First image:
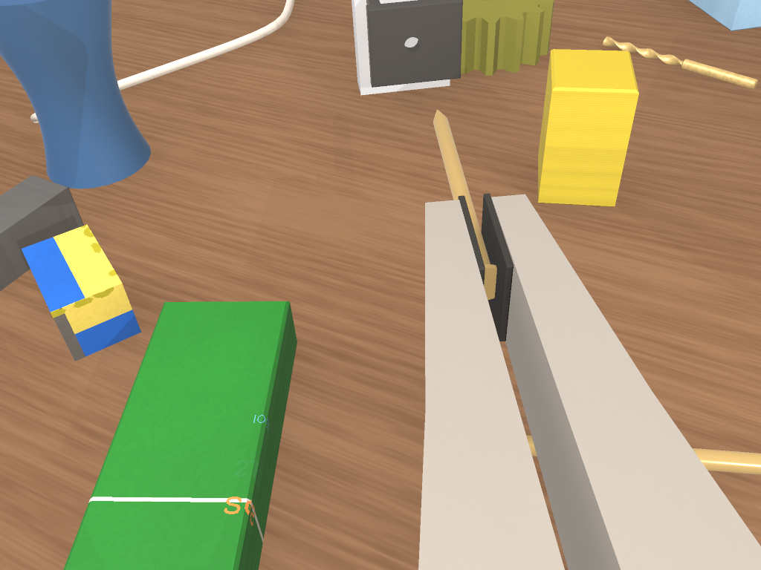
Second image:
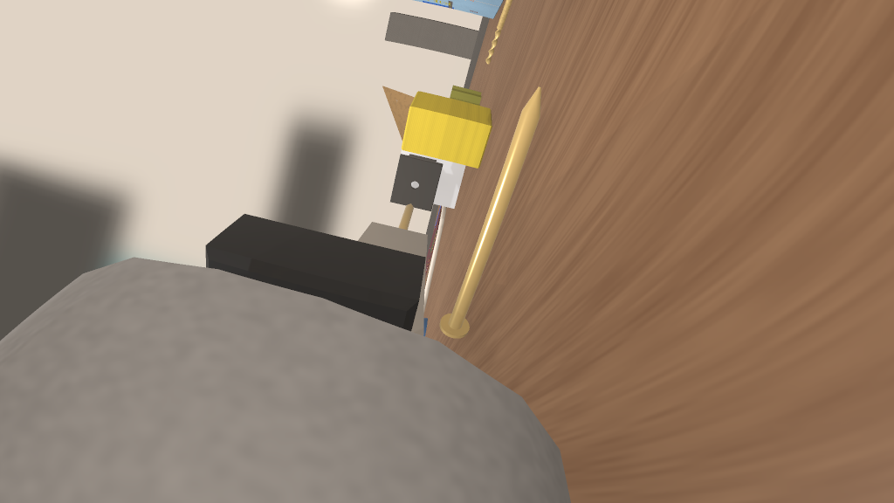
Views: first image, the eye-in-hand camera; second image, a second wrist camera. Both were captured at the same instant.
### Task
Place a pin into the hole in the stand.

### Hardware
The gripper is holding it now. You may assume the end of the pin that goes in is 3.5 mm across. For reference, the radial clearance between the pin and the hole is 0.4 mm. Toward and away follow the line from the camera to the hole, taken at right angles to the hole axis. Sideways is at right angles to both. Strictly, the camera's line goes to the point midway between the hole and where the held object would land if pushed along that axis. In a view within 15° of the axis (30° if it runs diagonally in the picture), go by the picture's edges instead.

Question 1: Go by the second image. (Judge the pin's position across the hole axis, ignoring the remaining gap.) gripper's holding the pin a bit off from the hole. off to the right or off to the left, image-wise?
to the right

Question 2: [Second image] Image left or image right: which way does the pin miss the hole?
Image right

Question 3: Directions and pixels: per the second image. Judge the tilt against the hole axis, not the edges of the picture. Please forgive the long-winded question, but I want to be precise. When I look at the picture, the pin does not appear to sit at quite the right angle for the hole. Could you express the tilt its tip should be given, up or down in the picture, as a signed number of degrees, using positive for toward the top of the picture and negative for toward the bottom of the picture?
-3°

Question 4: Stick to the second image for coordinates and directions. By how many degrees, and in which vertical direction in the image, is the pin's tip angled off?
3° up
